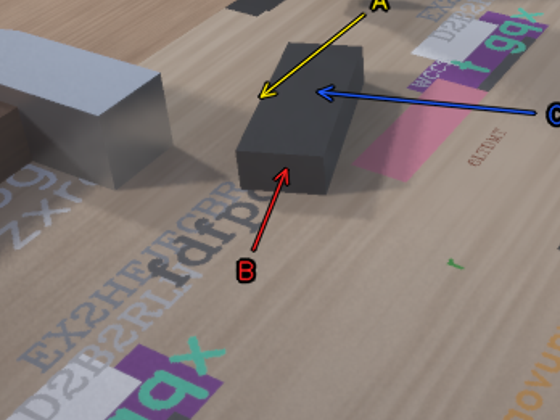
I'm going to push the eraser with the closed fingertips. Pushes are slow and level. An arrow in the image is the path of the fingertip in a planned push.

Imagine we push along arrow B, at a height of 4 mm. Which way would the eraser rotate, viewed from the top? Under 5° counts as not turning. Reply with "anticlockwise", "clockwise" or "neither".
neither
